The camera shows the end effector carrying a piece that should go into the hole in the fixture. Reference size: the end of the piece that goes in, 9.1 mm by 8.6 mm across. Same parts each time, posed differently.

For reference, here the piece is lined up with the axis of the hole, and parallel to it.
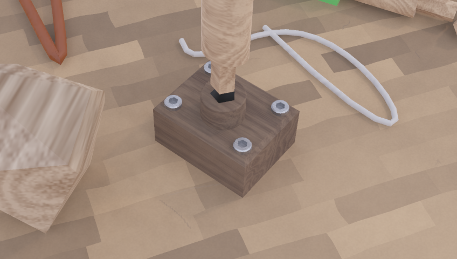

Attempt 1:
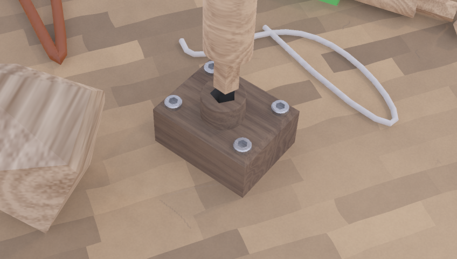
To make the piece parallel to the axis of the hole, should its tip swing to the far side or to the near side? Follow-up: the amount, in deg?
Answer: 0.0°
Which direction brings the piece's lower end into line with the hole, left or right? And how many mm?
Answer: Left, 0.9 mm
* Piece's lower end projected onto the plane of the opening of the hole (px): (226, 91)

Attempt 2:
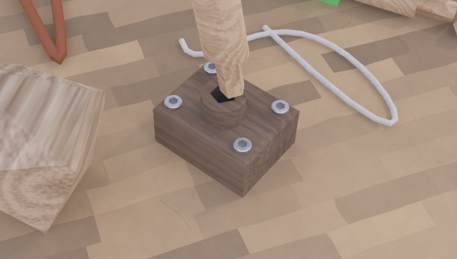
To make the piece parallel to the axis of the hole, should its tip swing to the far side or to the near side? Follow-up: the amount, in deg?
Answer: Far side, 7.9°
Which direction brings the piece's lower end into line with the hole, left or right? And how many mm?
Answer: Left, 3.5 mm
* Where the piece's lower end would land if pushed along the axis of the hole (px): (233, 92)

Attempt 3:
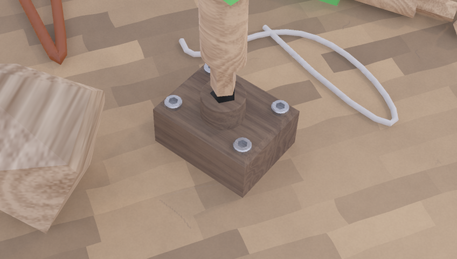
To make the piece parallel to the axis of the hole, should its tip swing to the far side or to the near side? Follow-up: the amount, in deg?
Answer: Near side, 2.5°
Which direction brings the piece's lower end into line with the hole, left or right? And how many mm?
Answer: 0.0 mm
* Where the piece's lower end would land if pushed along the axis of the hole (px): (223, 93)

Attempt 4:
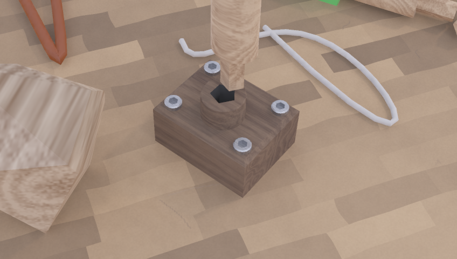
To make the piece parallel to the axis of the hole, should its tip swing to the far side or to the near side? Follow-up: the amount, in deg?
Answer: Far side, 0.6°
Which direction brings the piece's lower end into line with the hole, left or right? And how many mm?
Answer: Left, 3.4 mm
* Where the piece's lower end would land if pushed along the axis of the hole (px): (233, 83)

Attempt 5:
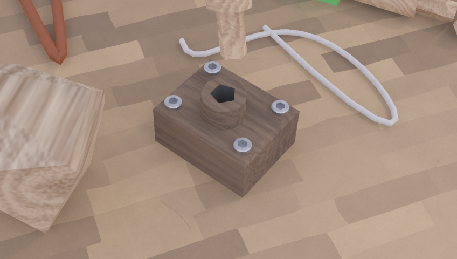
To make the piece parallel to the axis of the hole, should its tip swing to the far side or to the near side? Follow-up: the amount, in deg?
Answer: Far side, 25.3°
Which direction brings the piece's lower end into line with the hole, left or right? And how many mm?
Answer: Left, 3.0 mm
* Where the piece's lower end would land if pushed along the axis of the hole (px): (231, 98)

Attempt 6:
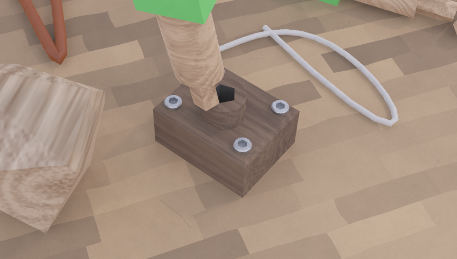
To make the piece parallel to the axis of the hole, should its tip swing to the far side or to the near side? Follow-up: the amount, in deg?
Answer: Near side, 6.4°
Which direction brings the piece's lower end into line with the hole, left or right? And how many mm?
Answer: Right, 5.8 mm
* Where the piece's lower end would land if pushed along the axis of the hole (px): (207, 102)

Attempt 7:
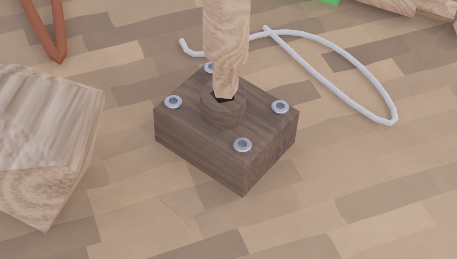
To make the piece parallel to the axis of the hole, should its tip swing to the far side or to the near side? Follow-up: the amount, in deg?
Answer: Far side, 6.6°
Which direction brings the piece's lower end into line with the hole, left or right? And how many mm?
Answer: Left, 0.5 mm
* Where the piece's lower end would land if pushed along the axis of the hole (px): (224, 104)
